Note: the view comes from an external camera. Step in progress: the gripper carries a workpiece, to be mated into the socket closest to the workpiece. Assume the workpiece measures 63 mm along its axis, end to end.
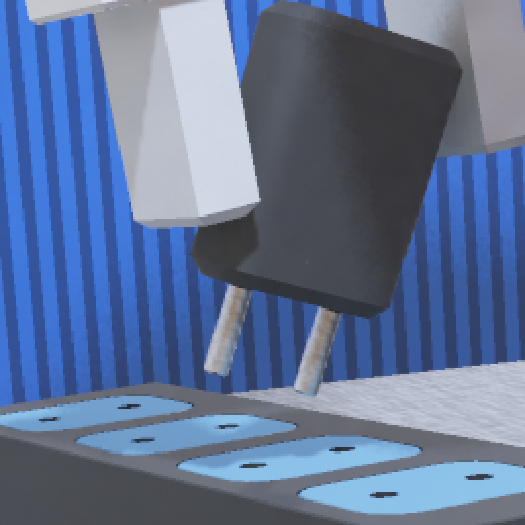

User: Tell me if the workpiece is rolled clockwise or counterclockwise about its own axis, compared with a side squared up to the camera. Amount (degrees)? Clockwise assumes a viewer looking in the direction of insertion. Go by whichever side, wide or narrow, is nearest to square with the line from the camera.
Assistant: 33° counterclockwise
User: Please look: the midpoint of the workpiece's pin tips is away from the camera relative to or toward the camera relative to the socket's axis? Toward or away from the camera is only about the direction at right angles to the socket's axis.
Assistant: Toward
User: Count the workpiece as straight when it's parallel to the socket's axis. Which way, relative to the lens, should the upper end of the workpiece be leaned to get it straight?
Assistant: Toward the lens
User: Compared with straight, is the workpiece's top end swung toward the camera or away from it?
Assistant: The top end is swung away from the camera.
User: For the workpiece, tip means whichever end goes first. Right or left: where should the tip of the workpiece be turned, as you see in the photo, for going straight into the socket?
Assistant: right
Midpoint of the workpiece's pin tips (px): (260, 384)
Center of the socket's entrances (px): (298, 457)
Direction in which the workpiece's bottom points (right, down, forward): [-0.27, 0.95, 0.19]
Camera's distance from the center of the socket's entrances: 42.8 cm
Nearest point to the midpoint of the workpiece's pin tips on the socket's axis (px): (292, 372)
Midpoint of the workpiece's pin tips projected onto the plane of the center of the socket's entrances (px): (266, 471)
